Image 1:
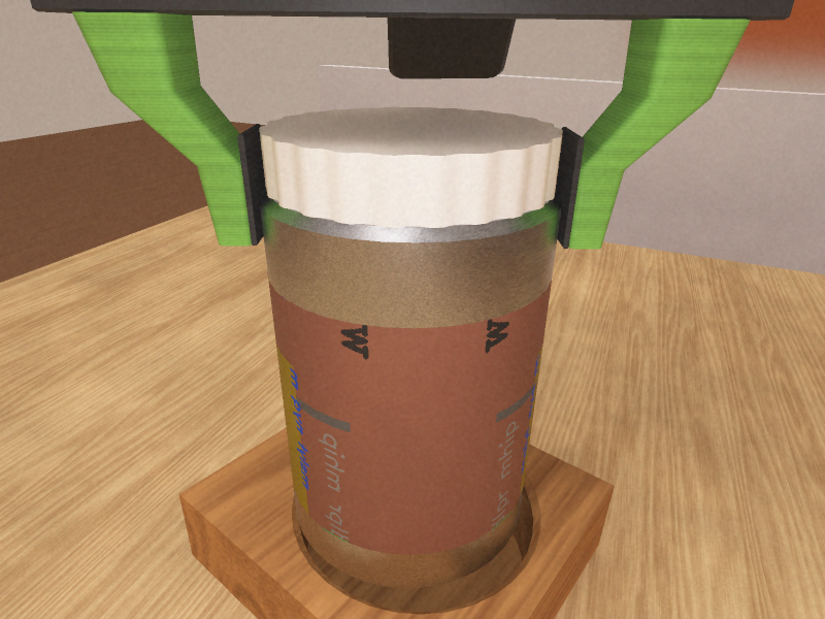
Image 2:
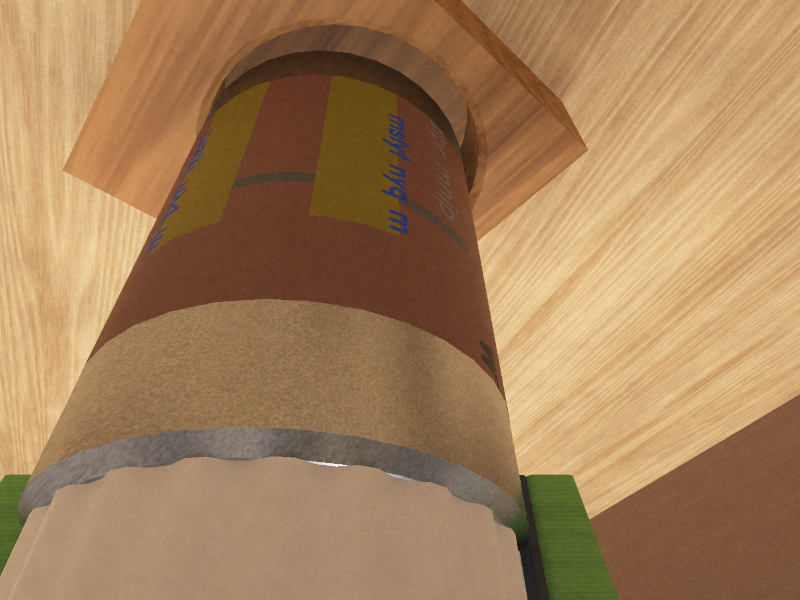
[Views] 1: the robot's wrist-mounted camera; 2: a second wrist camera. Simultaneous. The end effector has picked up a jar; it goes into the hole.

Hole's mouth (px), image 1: (416, 497)
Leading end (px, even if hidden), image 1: (408, 492)
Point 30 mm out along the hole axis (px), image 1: (420, 417)
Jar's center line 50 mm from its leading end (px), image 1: (409, 347)
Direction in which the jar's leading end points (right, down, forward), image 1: [-0.01, 0.89, 0.46]
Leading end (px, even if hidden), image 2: (334, 179)
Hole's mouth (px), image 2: (344, 171)
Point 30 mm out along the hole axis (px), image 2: (339, 246)
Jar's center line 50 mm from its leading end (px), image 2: (315, 328)
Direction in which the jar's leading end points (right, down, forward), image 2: [-0.02, -0.72, 0.69]
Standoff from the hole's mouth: 3 mm
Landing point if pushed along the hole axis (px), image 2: (334, 173)
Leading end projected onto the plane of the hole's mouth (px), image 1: (408, 499)
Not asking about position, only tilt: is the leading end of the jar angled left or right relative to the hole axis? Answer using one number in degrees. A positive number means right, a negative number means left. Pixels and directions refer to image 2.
+1.1
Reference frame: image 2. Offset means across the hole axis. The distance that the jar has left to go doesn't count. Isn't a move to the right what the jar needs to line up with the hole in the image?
Yes
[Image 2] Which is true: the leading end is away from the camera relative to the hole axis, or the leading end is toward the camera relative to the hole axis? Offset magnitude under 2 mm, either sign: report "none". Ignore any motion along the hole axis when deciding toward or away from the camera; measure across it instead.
none
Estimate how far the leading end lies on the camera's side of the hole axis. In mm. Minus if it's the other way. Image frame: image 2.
-1
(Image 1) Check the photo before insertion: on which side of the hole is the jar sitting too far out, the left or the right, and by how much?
The left, 3 mm
